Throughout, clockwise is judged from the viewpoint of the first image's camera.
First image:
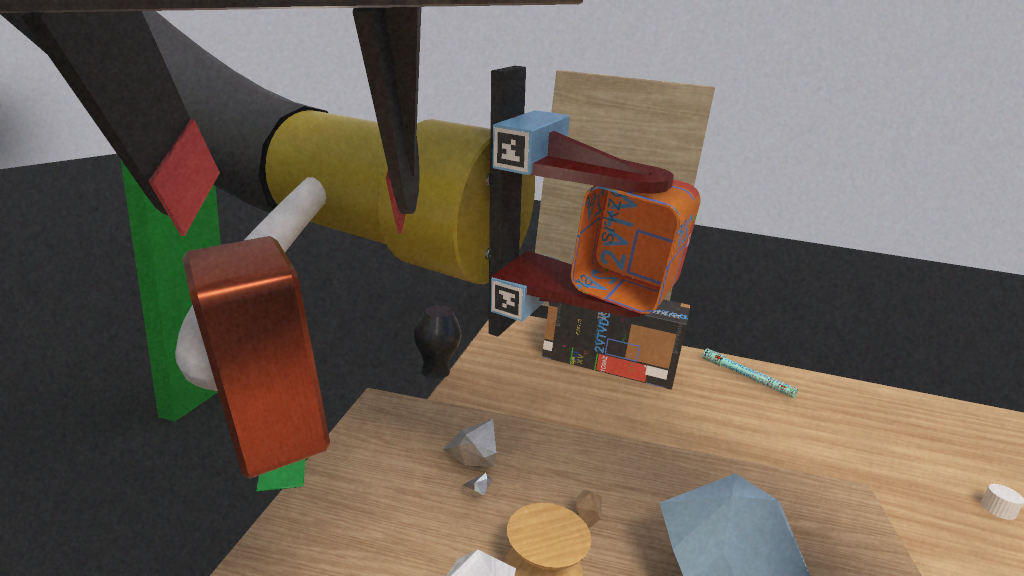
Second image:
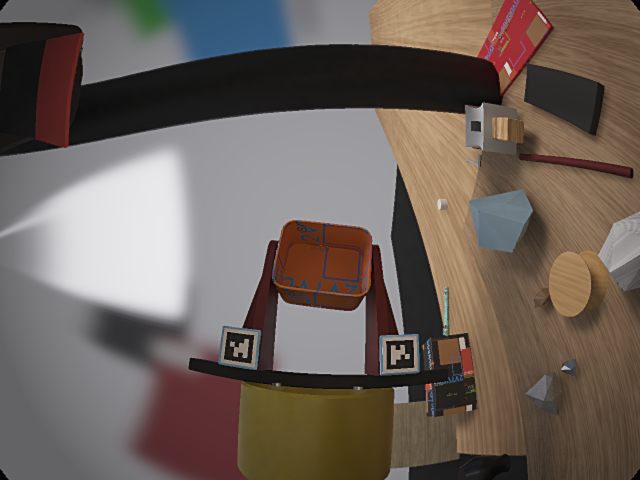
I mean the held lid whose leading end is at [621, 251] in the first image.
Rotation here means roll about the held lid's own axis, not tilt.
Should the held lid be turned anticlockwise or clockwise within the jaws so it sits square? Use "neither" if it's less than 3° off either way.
anticlockwise

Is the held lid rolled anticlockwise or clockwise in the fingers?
clockwise
